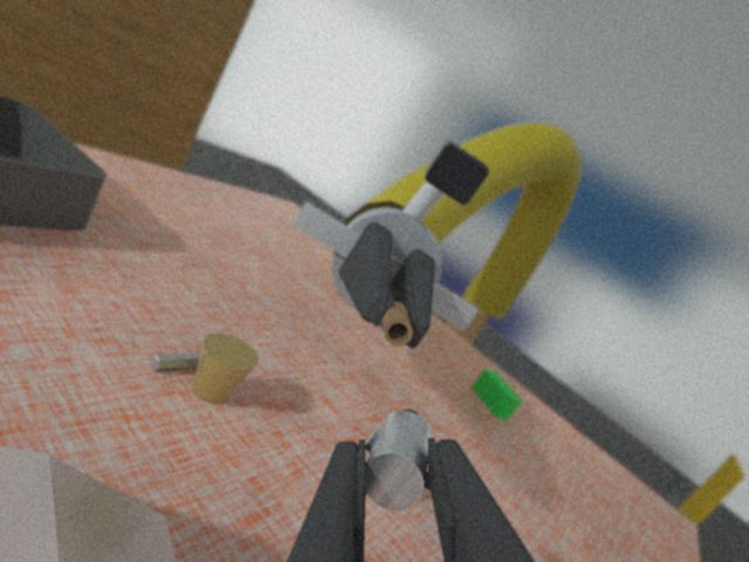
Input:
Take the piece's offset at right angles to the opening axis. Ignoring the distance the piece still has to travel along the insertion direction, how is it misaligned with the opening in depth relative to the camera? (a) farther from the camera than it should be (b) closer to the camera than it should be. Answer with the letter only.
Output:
a
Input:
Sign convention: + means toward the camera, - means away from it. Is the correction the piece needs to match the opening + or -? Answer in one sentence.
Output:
The correction is +.
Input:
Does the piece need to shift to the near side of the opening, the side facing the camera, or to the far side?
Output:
near
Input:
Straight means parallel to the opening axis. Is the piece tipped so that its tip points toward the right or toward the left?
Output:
Its tip points toward the right.
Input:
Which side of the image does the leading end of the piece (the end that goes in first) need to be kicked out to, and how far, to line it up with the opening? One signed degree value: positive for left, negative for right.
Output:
11°
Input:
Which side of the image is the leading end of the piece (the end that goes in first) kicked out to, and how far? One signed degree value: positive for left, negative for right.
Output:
-11°
